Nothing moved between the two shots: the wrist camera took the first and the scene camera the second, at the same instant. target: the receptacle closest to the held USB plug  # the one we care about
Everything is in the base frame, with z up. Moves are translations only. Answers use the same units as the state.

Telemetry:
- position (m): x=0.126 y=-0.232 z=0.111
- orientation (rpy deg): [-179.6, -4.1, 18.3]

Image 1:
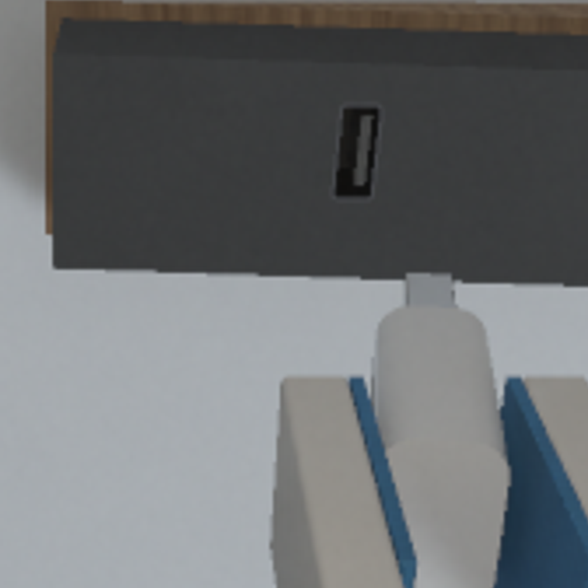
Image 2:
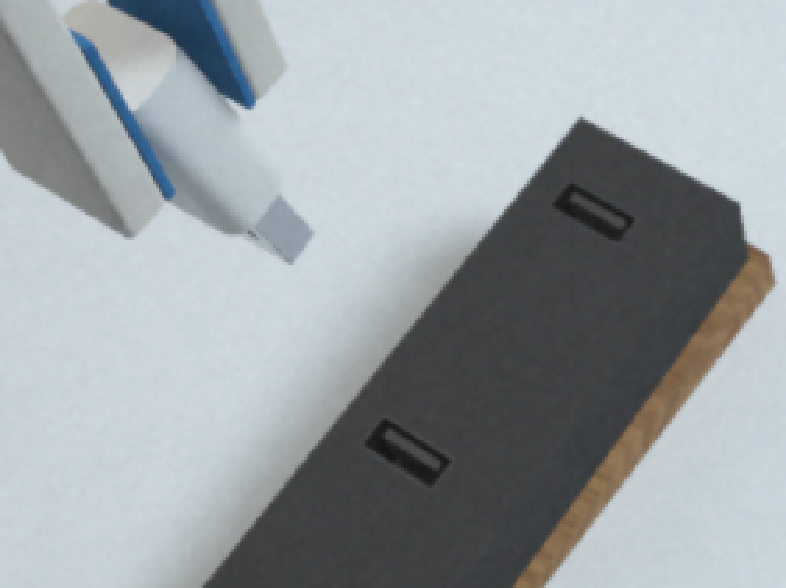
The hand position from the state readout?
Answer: x=0.126 y=-0.232 z=0.111

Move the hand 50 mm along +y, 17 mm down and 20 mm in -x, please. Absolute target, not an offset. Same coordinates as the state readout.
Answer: x=0.106 y=-0.182 z=0.094
